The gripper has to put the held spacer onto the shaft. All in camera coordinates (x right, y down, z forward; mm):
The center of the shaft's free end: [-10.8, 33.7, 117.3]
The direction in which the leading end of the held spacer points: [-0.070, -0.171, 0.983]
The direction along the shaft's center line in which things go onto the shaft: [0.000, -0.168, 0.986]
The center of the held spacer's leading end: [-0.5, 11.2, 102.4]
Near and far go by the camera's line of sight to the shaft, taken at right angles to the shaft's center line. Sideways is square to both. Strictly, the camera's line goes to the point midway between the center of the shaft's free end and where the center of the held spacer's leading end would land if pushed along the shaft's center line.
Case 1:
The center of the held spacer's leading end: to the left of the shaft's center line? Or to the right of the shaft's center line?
Right

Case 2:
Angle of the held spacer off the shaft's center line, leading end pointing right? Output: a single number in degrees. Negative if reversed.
-4

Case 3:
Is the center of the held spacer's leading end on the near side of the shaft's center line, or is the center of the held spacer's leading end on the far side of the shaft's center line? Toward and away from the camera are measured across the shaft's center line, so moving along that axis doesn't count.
Near side
